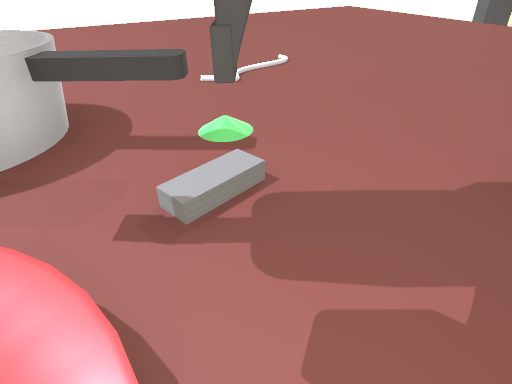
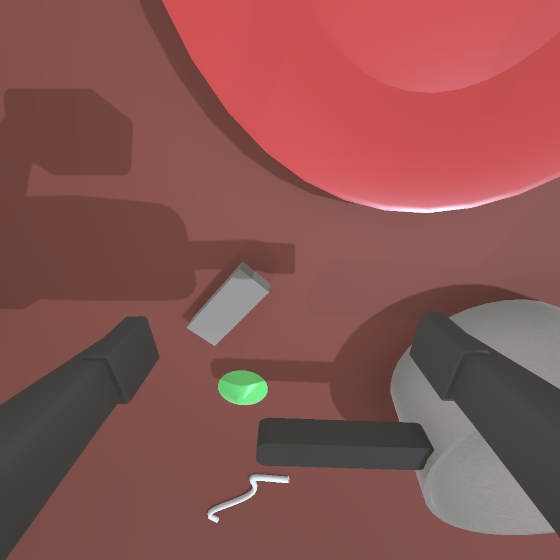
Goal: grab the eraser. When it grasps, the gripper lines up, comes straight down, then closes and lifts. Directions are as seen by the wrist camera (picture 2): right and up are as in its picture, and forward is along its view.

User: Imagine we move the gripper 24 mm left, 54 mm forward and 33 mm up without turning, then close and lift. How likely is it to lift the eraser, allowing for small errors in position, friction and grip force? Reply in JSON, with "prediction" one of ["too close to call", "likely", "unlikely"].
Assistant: {"prediction": "unlikely"}

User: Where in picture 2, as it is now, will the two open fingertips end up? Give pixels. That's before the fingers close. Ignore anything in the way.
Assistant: (165, 259) and (319, 256)

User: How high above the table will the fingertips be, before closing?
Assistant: 7 mm
